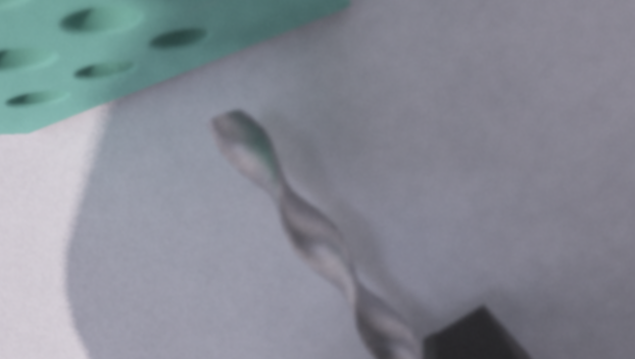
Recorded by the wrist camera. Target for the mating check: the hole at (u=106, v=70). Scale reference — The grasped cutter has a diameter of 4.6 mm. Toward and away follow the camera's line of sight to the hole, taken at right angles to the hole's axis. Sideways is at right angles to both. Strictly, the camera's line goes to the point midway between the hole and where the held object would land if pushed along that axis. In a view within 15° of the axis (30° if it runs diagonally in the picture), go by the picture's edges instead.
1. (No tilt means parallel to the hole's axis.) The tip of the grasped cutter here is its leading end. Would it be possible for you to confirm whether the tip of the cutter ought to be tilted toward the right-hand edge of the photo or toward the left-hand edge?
It ought to be tilted toward the right-hand edge.
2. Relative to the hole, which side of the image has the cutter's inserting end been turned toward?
Left
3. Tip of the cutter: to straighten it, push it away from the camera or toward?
Toward
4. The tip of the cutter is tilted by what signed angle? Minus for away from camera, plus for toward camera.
-11°
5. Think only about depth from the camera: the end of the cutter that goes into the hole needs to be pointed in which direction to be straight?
Toward the camera
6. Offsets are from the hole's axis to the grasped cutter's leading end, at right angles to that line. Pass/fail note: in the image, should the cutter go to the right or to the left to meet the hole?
To the left
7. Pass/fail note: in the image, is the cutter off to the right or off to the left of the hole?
Off to the right
